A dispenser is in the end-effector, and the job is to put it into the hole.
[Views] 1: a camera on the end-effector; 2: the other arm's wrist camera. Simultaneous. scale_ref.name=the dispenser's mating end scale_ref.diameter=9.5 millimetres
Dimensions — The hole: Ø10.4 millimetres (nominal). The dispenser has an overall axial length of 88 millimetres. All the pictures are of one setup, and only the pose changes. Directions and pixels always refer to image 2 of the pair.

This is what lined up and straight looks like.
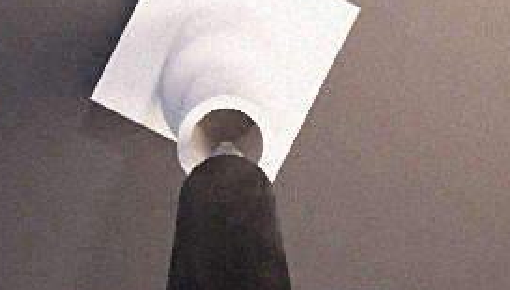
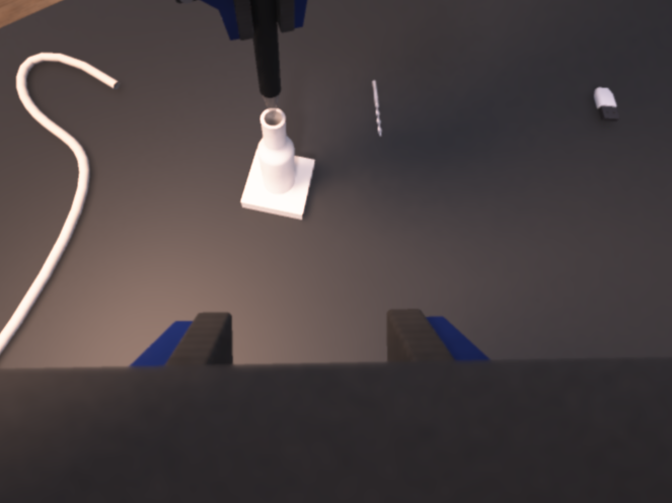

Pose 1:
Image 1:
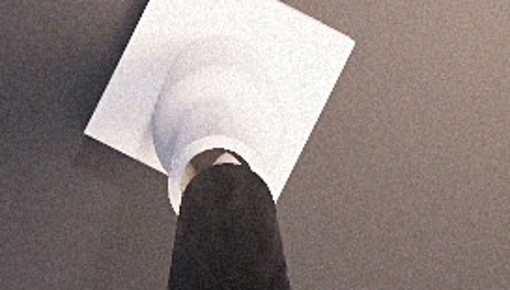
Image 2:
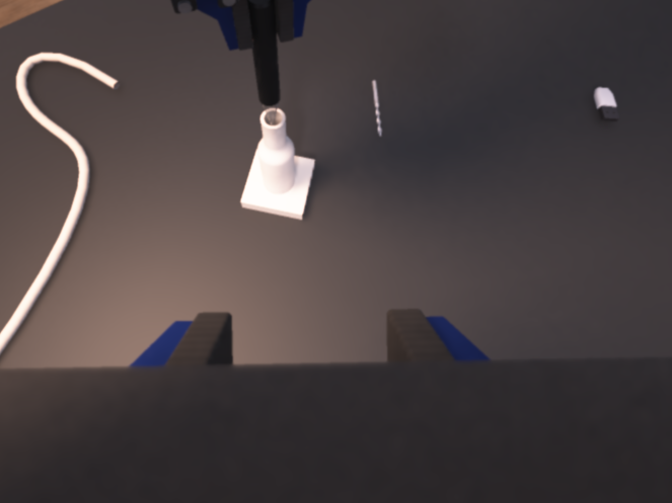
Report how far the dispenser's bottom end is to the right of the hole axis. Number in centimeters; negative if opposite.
-0.07
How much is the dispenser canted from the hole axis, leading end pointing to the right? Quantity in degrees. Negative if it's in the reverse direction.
0.0
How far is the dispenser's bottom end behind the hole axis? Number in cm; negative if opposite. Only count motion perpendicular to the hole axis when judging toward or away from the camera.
-0.37
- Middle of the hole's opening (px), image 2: (273, 118)
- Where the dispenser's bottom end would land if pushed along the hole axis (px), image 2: (272, 123)

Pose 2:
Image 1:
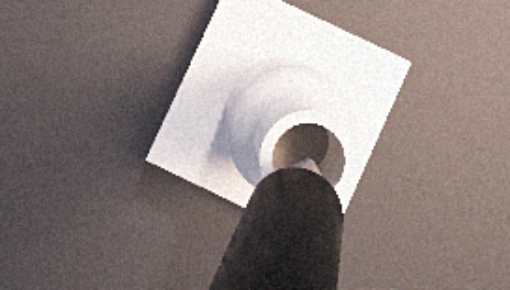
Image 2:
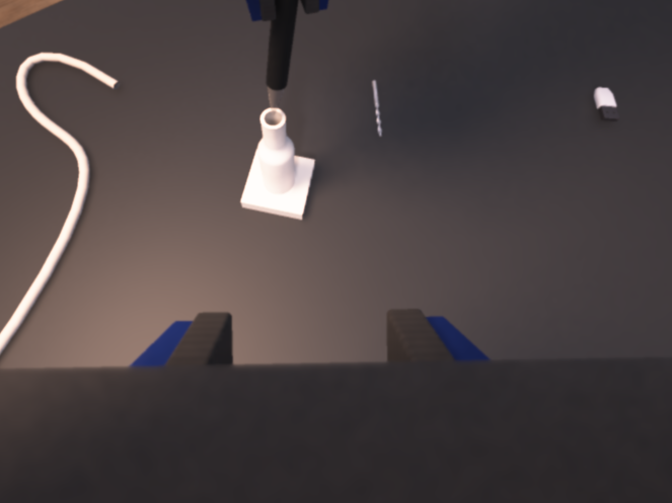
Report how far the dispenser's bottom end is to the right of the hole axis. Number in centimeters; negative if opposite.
+0.03
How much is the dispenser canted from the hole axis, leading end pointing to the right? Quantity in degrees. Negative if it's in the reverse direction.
-7.3
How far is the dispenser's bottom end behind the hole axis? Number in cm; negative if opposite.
+0.02
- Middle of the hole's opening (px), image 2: (273, 118)
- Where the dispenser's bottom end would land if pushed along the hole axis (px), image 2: (273, 117)
